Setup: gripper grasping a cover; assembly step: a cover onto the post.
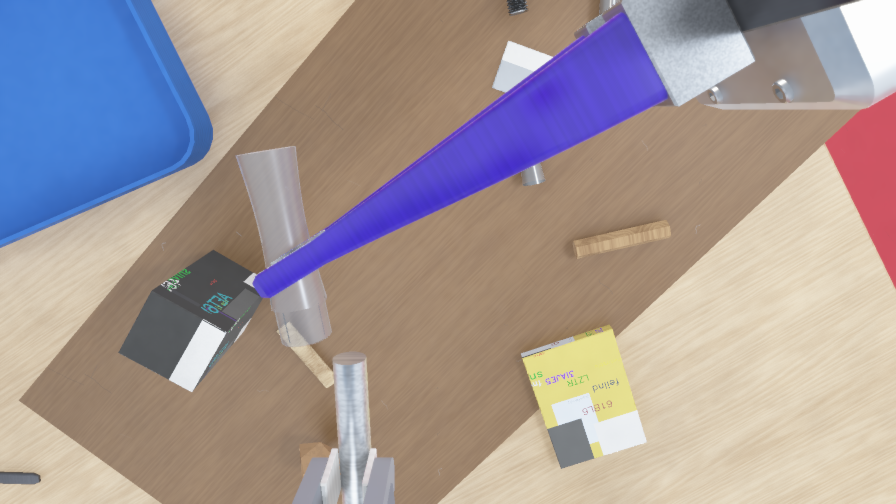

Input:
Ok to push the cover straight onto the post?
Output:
No. Tilt the cover's back end 7° right, pivoting on its leading end. Move the cover 10.5 mm right and 3.2 mm closer to the camera. Then guide it straight on.
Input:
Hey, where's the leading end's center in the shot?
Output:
(307, 337)
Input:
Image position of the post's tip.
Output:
(349, 358)
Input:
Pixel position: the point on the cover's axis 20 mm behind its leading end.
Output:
(291, 264)
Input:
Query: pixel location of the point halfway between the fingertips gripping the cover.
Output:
(269, 279)
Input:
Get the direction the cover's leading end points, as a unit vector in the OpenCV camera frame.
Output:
[0.15, 0.96, 0.23]
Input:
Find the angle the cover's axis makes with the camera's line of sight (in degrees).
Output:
71
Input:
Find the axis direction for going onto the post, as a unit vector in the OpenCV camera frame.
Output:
[0.02, 0.97, 0.23]
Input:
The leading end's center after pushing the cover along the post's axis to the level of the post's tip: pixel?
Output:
(308, 357)
